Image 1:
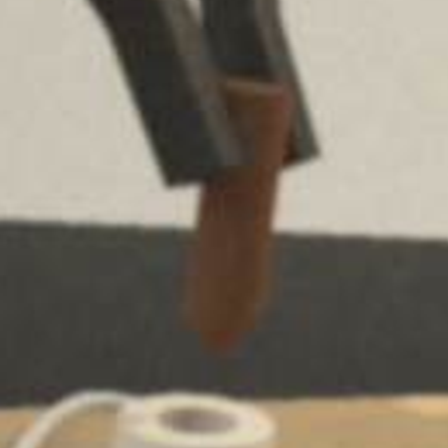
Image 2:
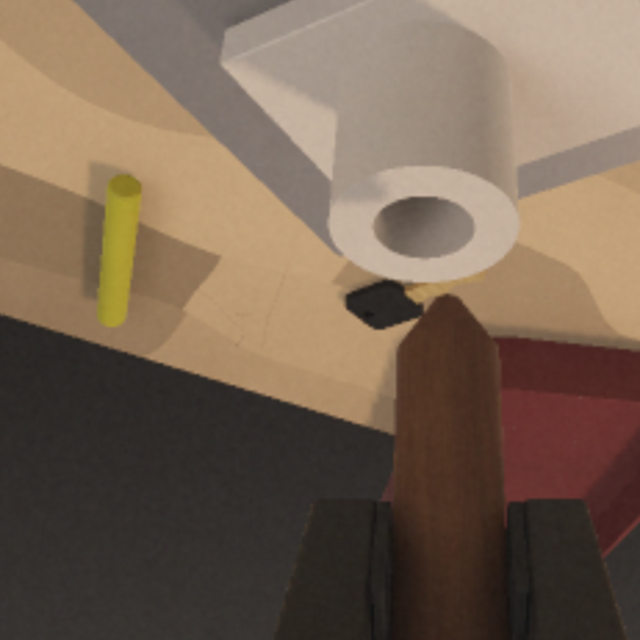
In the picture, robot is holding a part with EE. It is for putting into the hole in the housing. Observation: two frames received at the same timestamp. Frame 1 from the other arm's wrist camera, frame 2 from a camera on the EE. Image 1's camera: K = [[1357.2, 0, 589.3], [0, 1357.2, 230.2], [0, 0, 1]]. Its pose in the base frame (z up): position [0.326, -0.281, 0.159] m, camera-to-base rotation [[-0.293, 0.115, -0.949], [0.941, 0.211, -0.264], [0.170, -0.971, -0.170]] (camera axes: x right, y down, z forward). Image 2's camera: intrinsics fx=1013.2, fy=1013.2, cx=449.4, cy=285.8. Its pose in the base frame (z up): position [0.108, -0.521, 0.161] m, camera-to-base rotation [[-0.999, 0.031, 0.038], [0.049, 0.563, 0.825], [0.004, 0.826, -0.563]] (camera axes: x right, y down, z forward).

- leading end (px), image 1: (217, 351)
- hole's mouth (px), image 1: (197, 420)
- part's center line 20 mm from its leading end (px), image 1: (231, 244)
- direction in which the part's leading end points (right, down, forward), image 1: [-0.17, 0.97, 0.17]
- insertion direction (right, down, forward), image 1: [-0.17, 0.97, 0.17]
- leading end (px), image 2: (447, 301)
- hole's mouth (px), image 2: (424, 228)
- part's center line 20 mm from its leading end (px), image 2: (448, 433)
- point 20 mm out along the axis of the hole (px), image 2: (422, 347)
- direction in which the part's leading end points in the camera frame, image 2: [-0.01, -0.83, 0.56]
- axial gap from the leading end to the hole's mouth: 12.6 mm
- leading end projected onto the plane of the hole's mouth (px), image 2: (447, 229)
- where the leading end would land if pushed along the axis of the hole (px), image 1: (209, 416)
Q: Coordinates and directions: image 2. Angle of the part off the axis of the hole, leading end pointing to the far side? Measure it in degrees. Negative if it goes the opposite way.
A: 0.0
